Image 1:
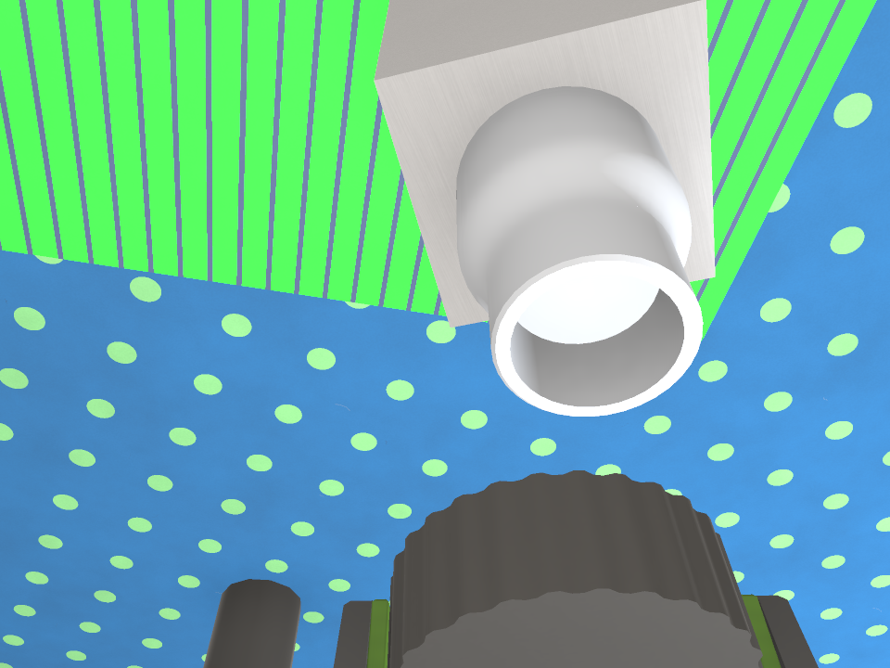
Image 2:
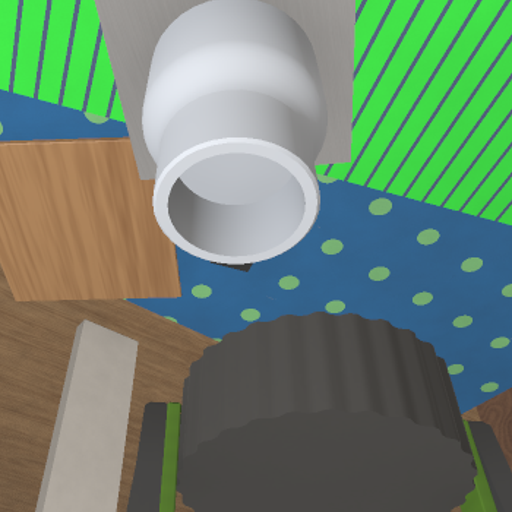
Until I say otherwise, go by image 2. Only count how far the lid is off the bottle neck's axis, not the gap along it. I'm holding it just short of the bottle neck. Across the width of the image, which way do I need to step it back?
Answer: To the left.
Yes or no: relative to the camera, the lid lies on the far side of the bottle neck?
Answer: Yes
